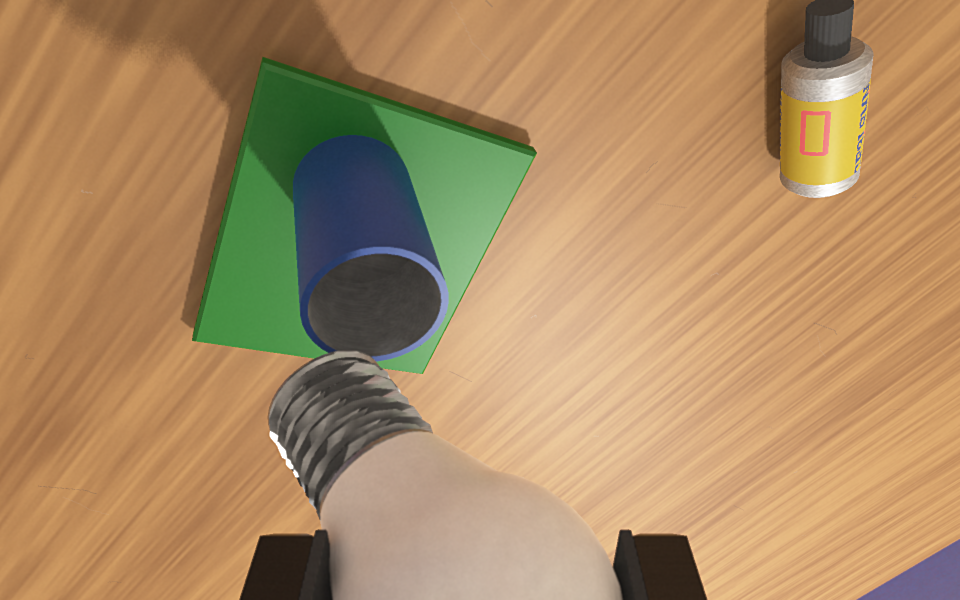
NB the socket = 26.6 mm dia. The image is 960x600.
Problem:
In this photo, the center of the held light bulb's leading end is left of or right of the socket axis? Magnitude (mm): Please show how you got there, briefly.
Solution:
Leading end at [326, 397], socket at [376, 308]
Gap along the axis ≈ 6.8 mm
Pushed straight in, it lands at [323, 374]
Its miss has a component of 61.0 px left
Scale that way ≈ 4.94 px/mm
Offset = 61.0 / 4.94 = 12.3 mm
=> 12.3 mm left

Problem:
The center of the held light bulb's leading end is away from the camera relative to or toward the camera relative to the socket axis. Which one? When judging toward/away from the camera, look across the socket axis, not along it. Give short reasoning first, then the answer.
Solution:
Leading end at [326, 397], socket at [376, 308]
Gap along the axis ≈ 6.8 mm
Pushed straight in, it lands at [323, 374]
Its miss has a component of 57.7 px away from the camera
Scale that way ≈ 3.57 px/mm
Offset = 57.7 / 3.57 = 16.2 mm
=> away

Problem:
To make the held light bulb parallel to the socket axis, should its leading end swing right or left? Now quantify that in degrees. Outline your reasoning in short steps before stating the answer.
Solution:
Leading end at [326, 397]
30 mm back along its center line: [399, 504]
If it were straight, that would be at [337, 527]
The difference has a component of 63.9 px right
At about 5.91 px/mm, that's 63.9 / 5.91 = 10.8 mm
Its tail end leans asin(10.8 / 30) = 21° that way, so its leading end points left
=> 21° right
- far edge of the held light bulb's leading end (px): [332, 434]
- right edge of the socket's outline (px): [441, 299]
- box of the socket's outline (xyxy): [308, 254, 441, 356]
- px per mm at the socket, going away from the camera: 3.8
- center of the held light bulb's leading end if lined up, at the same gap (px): [380, 330]
